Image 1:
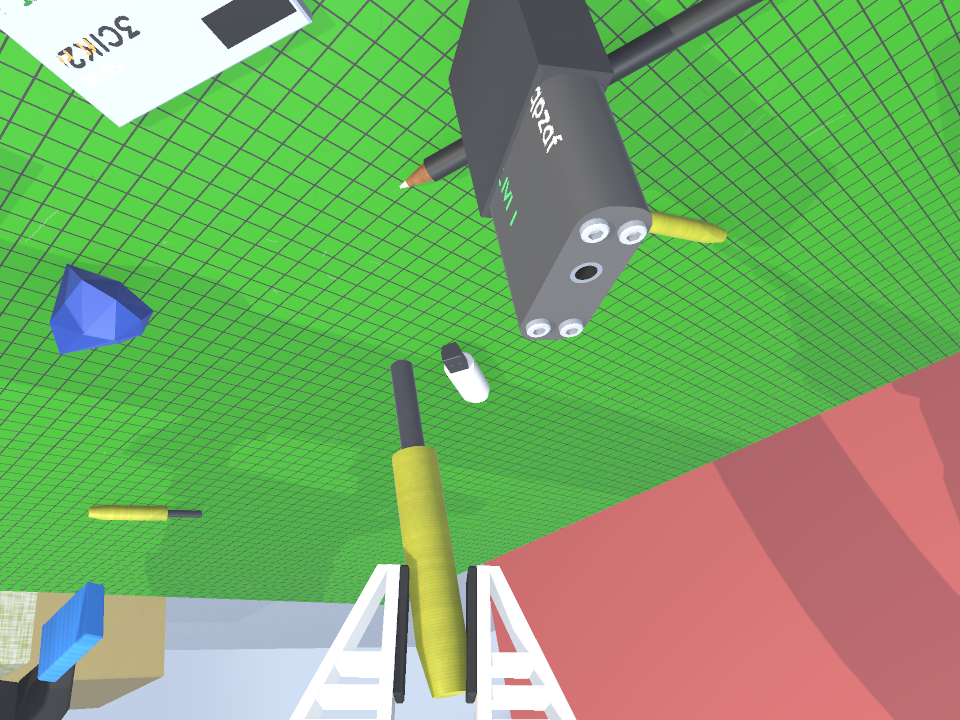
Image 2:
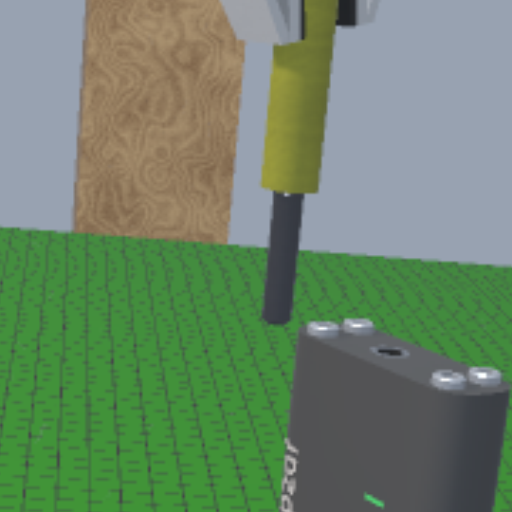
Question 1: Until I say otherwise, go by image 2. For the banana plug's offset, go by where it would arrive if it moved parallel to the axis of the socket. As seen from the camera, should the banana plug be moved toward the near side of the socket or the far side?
far
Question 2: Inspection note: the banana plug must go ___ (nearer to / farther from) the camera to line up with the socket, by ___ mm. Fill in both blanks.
Farther from, 32.4 mm
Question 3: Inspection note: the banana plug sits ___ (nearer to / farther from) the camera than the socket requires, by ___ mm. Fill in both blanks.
Nearer to, 32.4 mm
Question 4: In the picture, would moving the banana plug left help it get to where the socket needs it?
No
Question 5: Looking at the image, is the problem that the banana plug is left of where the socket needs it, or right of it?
It's left of it.
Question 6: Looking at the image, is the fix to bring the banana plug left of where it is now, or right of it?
The fix is to bring it right.
